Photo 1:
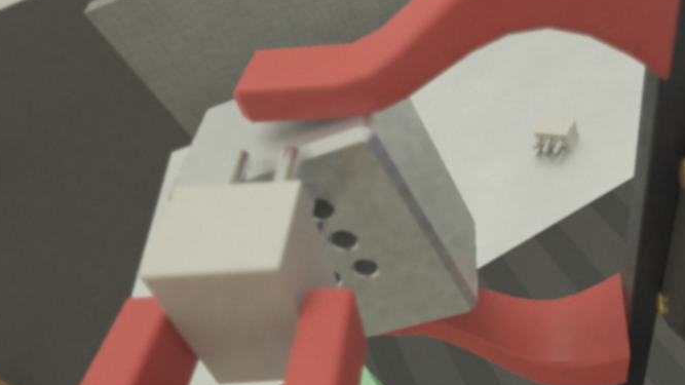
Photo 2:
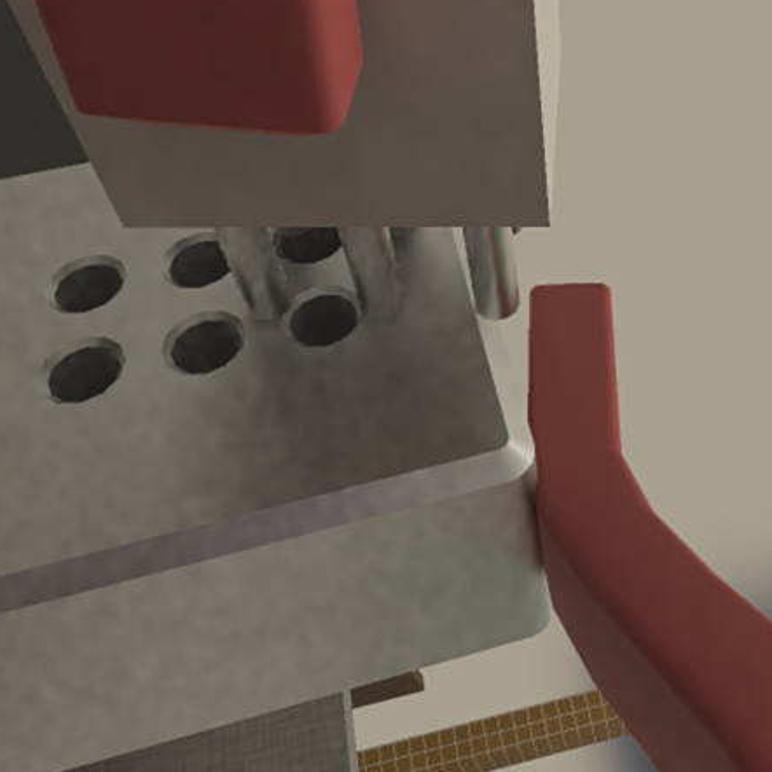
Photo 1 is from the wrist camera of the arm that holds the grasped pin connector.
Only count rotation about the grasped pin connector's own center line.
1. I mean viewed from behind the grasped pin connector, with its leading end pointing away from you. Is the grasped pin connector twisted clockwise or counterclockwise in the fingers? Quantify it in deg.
Counterclockwise, 2°

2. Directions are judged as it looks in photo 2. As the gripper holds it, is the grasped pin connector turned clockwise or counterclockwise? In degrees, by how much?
Counterclockwise, 2°

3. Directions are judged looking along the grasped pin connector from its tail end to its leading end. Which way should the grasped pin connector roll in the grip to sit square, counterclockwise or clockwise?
Clockwise
